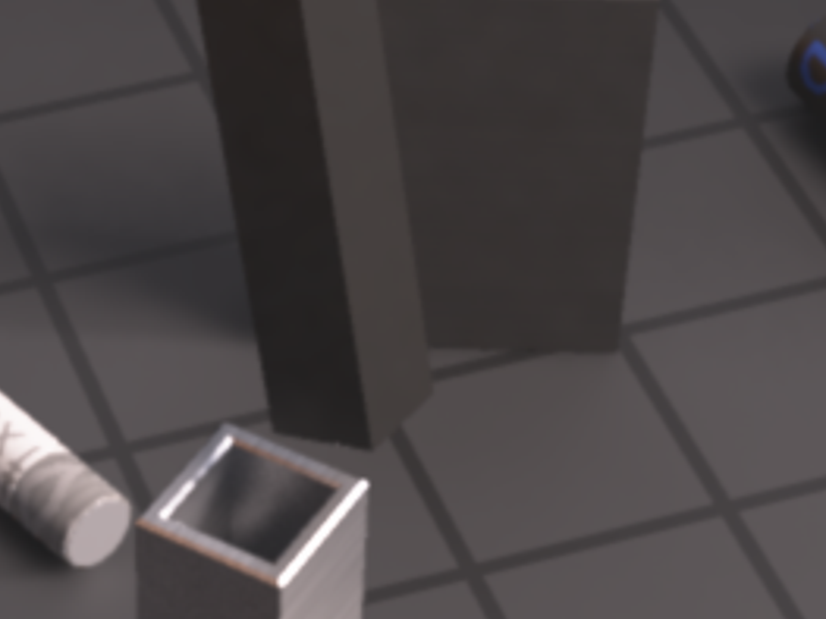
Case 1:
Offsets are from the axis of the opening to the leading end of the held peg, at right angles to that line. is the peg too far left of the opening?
no

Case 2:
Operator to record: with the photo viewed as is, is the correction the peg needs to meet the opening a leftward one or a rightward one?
Leftward

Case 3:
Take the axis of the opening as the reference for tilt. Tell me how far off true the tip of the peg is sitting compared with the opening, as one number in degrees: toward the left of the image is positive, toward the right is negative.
-10°

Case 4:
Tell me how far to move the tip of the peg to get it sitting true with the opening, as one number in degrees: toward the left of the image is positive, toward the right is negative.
10°

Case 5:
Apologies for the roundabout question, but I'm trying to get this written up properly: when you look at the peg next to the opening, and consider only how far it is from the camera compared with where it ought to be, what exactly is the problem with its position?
It's too far from the camera

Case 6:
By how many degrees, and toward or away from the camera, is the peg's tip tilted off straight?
14 degrees, toward the camera.

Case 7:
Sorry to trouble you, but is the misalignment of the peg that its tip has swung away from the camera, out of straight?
No

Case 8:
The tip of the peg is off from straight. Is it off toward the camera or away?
toward
